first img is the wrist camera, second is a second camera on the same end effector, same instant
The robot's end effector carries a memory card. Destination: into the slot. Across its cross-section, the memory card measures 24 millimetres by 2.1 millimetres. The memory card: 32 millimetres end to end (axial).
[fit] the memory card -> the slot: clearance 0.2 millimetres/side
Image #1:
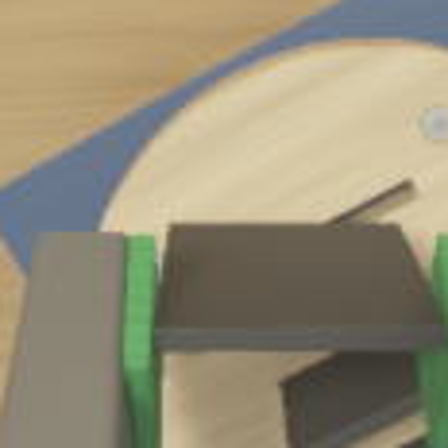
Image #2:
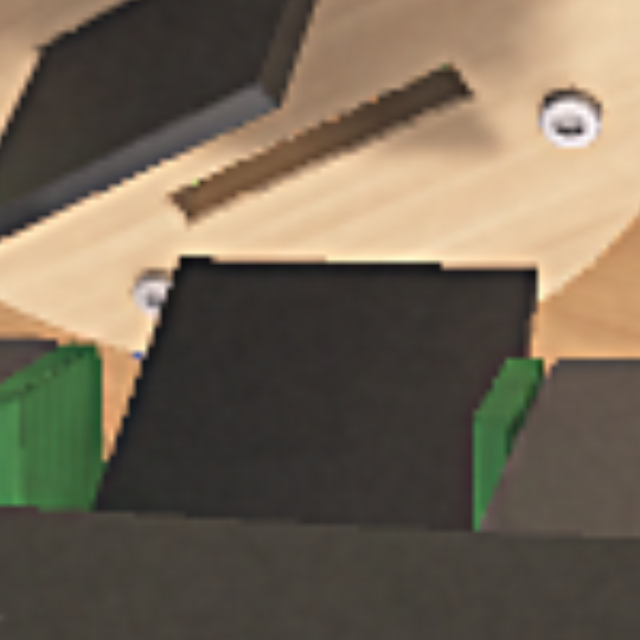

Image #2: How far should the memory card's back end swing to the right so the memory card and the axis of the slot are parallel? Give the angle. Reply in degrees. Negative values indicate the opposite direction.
0

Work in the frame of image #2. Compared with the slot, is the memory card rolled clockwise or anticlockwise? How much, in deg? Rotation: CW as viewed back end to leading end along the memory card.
Clockwise, 28°

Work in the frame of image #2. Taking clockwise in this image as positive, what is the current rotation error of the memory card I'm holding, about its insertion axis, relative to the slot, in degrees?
+28°

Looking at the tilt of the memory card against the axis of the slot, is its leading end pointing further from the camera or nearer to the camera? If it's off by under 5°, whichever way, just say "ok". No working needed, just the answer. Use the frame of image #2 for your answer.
ok

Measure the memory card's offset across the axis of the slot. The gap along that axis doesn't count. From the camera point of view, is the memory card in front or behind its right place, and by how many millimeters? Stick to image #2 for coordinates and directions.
Behind, 2 mm

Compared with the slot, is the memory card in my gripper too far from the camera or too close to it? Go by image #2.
It's too far from the camera.

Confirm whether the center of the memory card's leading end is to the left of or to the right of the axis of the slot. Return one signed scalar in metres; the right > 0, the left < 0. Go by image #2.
0.005

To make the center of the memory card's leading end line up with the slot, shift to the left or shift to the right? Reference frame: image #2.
Left
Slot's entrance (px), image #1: (318,239)
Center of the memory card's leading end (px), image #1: (283,230)
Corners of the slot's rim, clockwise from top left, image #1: (217,280), (410,179), (420,199), (228,298)
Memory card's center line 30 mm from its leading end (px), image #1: (300,331)
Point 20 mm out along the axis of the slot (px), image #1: (333,297)
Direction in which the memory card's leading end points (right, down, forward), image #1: [-0.02, -0.38, 0.93]
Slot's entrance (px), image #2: (311,148)
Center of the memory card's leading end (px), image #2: (357,271)
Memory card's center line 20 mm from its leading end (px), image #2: (301,498)
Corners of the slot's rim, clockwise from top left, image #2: (164,198), (449,67), (470,95), (186,222)
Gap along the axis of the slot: 0.009 m
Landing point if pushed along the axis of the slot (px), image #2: (377,189)
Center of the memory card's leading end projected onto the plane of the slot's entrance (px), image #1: (280,209)
